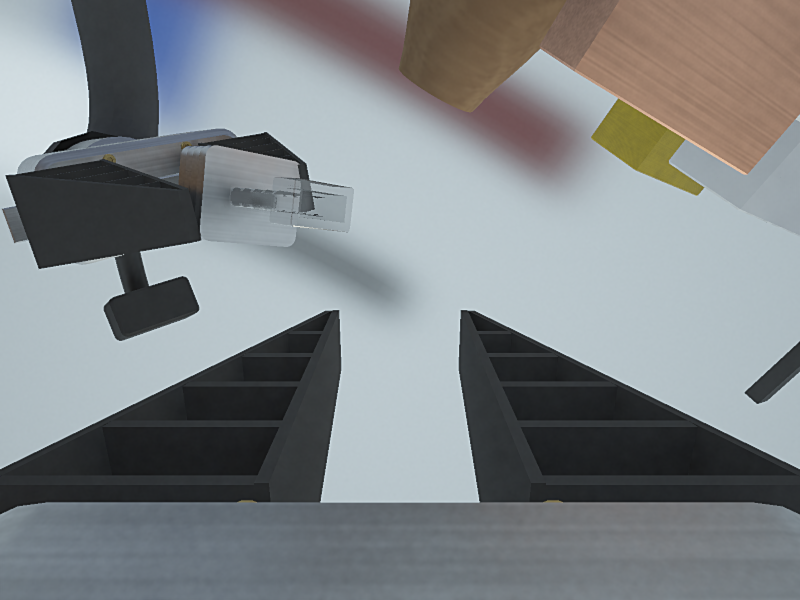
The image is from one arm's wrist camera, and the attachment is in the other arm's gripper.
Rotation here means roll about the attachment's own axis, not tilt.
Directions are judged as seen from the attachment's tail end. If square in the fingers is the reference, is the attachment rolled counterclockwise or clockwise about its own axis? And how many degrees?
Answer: counterclockwise, 19°
